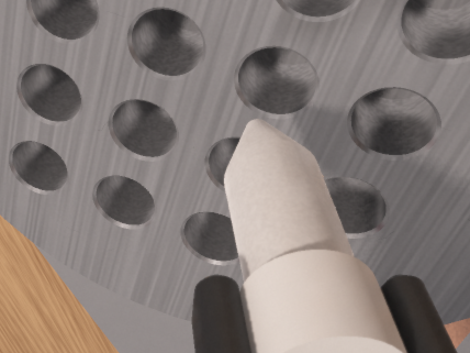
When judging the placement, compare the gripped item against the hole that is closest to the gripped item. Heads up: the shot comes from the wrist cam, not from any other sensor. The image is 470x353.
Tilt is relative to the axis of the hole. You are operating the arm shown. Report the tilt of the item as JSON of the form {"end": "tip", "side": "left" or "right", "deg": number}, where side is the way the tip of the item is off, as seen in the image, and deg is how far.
{"end": "tip", "side": "left", "deg": 20}
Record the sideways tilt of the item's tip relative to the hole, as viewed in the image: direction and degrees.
Left, 20°
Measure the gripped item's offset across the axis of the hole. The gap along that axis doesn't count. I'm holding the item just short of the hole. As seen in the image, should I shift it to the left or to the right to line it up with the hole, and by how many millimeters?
To the right, 1.0 mm
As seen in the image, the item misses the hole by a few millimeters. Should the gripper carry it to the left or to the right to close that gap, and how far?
To the right, 1.0 mm
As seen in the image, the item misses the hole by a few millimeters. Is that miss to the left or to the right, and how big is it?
To the left, 1.0 mm
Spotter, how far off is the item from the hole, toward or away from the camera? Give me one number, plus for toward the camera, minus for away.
+3.2 mm
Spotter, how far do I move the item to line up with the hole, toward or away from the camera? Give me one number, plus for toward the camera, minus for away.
-3.2 mm
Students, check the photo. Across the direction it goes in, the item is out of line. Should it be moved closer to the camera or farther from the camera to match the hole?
Farther
